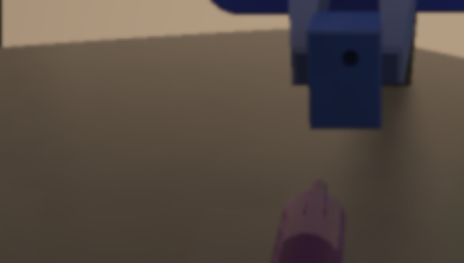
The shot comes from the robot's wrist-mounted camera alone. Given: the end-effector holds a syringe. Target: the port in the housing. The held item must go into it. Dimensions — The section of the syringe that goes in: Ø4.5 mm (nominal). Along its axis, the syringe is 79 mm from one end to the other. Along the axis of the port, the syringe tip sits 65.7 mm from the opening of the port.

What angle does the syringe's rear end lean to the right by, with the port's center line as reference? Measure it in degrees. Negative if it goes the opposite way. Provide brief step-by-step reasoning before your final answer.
Tip at [319, 187]
30 mm back along its center line: [309, 249]
If it were straight, that would be at [309, 249]
The difference has a component of 0.0 px to the right
At about 5.61 px/mm, that's 0.0 / 5.61 = 0.0 mm
Its rear end leans asin(0.0 / 30) = 0° that way
So: 0
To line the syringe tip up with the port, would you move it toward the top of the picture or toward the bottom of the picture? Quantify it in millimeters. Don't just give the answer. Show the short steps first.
Tip at [319, 187], port at [350, 58]
Gap along the axis ≈ 65.7 mm
Pushed straight in, it lands at [332, 102]
Its miss has a component of 43.9 px toward the bottom of the picture
Scale that way ≈ 3.39 px/mm
Offset = 43.9 / 3.39 = 12.9 mm
So: 12.9 mm up
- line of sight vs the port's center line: 13°
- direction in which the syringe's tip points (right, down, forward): [-0.02, -0.26, 0.96]
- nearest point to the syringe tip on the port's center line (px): [342, 128]
